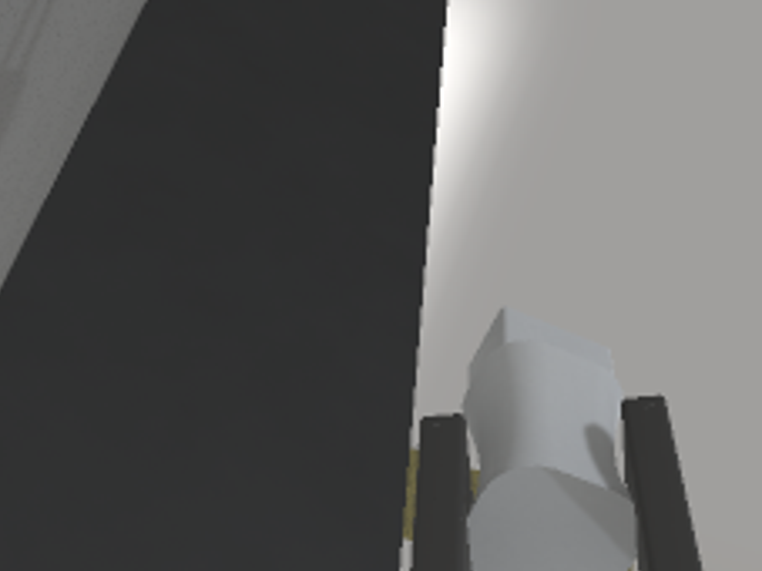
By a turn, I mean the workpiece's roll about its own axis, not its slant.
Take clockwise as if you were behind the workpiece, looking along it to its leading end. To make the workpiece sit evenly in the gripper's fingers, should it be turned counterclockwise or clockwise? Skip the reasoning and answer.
Counterclockwise
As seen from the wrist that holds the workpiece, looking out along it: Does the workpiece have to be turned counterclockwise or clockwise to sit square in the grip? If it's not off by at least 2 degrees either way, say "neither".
Counterclockwise
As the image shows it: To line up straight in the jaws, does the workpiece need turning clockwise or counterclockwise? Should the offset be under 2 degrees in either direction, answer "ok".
Counterclockwise
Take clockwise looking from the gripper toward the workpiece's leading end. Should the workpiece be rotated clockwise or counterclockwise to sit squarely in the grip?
Counterclockwise
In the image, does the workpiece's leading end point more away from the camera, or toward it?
Away
